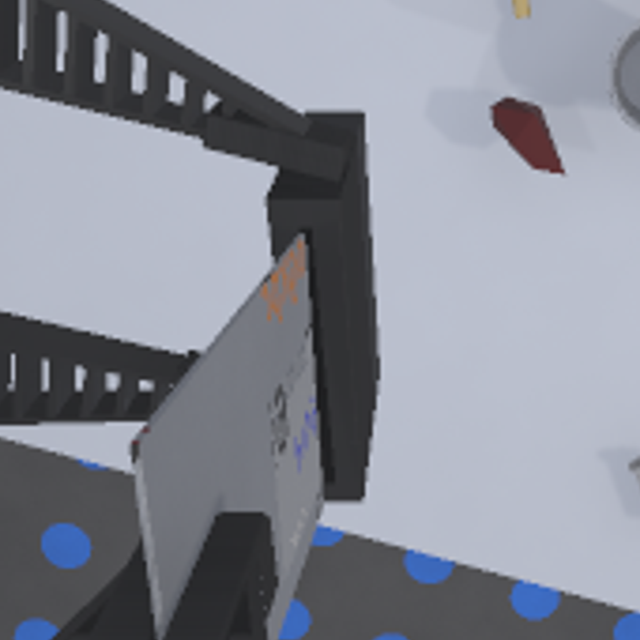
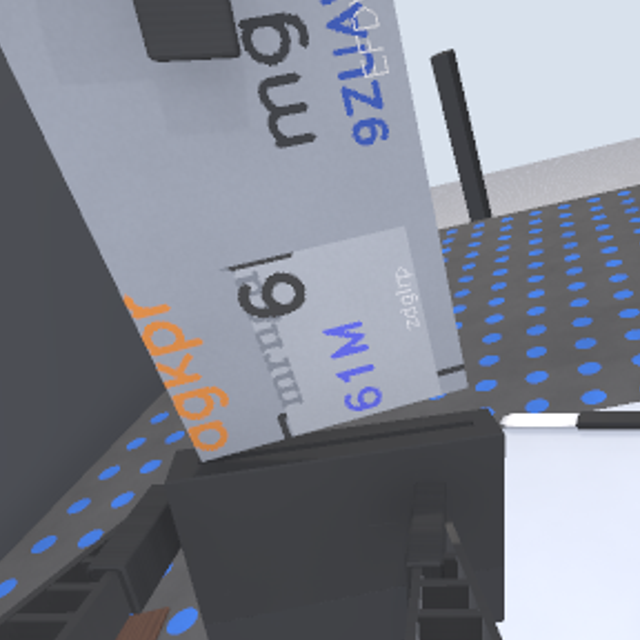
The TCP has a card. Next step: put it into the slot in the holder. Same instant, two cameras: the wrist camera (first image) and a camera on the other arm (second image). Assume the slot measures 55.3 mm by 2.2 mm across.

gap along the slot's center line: 4.5 mm
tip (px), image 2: (339, 423)
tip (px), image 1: (312, 377)
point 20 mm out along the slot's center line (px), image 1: (304, 424)
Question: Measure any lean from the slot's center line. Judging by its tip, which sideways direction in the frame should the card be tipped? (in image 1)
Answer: Left
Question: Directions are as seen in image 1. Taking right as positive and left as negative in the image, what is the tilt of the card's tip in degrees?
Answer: 5°
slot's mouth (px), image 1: (318, 365)
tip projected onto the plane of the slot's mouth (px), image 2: (342, 442)
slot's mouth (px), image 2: (342, 441)
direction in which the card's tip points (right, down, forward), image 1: [-0.02, -0.37, 0.93]
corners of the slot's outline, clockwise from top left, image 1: (298, 229), (311, 229), (335, 483), (324, 483)
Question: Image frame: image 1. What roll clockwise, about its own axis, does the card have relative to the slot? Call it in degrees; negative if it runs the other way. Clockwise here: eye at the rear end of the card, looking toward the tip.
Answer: 0
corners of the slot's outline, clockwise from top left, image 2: (200, 458), (470, 420), (473, 425), (198, 464)
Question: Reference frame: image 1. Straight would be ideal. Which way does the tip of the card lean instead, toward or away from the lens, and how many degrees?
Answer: Away from the lens, 8°
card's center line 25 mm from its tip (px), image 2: (301, 307)
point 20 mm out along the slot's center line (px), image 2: (331, 349)
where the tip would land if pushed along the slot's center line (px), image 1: (315, 364)
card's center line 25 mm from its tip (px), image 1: (284, 434)
